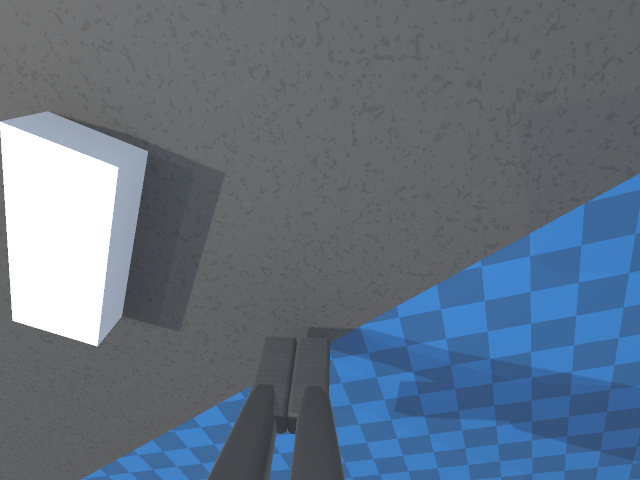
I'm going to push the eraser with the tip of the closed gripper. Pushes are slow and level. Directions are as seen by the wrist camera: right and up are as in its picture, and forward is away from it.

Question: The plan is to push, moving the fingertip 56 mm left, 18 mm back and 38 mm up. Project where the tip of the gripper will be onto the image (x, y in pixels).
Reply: (65, 216)

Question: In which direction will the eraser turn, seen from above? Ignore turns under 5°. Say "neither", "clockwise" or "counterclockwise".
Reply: counterclockwise
